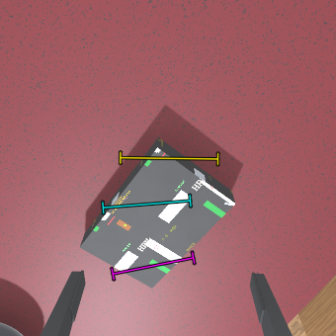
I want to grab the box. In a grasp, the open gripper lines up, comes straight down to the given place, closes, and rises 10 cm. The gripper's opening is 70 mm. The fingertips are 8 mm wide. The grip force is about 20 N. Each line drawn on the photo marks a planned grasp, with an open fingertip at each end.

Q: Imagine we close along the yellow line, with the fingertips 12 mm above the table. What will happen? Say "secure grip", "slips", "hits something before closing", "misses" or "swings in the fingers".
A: slips
